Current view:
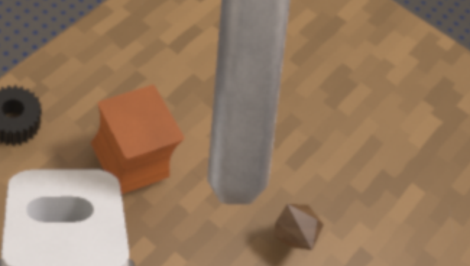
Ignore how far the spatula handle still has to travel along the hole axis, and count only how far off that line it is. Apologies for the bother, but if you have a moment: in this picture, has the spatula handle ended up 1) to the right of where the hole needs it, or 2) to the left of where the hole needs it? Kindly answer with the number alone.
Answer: 1

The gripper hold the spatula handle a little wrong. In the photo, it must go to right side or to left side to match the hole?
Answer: Left side

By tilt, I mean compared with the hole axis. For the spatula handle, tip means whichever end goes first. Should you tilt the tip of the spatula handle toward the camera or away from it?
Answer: away

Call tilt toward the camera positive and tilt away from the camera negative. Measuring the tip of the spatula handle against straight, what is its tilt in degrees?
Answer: +5.9°

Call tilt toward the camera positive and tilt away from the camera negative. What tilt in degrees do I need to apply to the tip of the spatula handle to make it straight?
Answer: -5.9°
